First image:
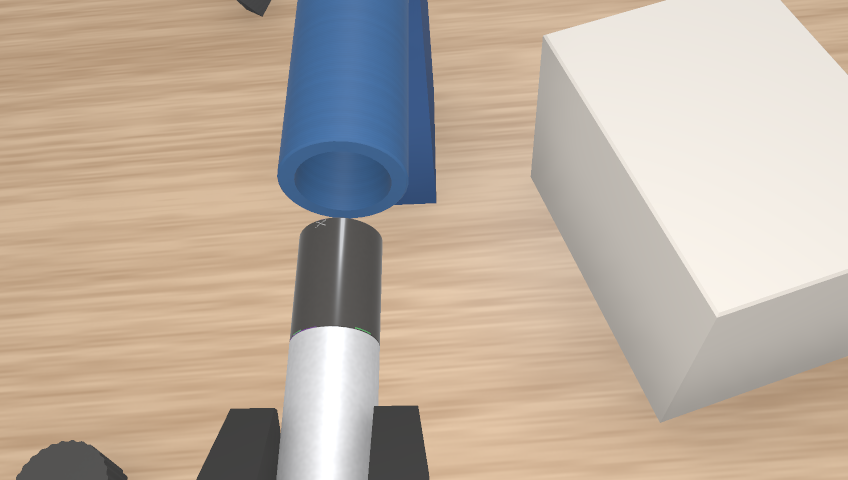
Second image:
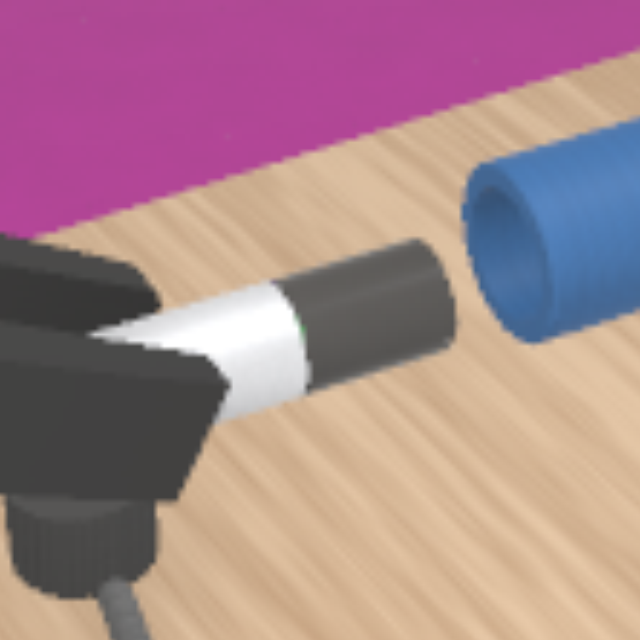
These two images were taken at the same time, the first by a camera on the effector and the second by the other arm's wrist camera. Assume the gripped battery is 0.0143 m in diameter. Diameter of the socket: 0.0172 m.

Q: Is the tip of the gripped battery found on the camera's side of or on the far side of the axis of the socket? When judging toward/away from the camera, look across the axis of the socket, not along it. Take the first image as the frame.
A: Far side
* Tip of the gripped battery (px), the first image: (341, 239)
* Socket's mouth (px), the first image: (343, 182)
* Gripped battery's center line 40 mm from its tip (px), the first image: (327, 470)
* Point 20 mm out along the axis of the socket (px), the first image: (337, 280)
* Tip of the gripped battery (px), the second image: (431, 293)
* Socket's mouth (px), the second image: (506, 254)
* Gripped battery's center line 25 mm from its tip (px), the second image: (245, 350)
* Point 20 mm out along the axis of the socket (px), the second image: (361, 298)
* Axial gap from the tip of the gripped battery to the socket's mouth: 10.5 mm
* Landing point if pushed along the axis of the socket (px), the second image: (505, 271)
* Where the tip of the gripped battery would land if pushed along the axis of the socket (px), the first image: (344, 190)
